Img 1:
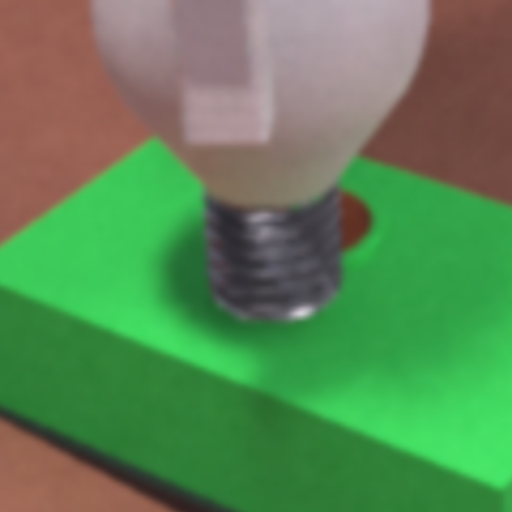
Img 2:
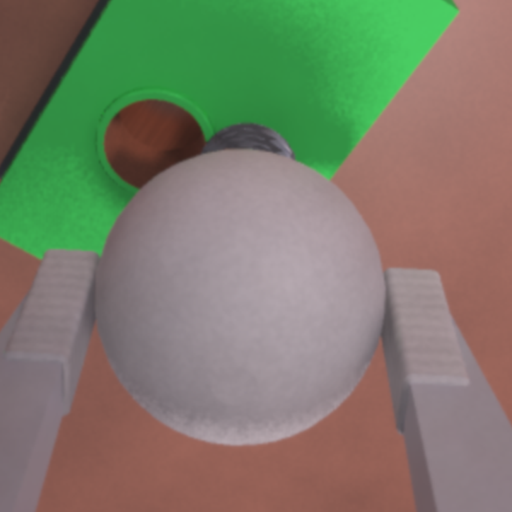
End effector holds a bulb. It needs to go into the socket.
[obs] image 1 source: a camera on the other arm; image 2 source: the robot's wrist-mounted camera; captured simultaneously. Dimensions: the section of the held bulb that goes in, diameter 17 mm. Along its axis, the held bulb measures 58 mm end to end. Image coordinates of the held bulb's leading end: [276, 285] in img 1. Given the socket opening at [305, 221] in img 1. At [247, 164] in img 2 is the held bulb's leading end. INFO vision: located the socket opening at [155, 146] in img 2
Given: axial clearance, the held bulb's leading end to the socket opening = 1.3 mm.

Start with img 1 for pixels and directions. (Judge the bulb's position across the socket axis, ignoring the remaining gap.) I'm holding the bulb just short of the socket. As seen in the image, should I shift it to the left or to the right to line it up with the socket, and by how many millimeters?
To the right, 4 mm
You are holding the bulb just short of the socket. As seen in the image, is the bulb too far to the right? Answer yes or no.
No
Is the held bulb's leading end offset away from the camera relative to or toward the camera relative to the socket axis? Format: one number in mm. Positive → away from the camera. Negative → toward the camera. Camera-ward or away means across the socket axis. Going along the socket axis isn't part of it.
-16
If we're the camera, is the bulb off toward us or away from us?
toward us
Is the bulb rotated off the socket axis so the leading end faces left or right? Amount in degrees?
left, 1°
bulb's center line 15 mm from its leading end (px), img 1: [270, 182]
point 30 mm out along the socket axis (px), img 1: [292, 17]
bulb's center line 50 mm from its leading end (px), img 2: [237, 341]
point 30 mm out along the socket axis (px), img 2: [131, 236]
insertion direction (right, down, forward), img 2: [0.03, -0.41, 0.91]
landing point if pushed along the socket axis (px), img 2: [247, 161]
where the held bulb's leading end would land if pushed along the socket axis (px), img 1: [276, 294]
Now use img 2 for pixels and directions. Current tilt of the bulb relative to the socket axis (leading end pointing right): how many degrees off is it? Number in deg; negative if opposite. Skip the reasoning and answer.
0
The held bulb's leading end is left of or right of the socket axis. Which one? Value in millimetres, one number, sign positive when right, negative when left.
16
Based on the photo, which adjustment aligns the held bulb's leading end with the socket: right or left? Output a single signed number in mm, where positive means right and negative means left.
-16
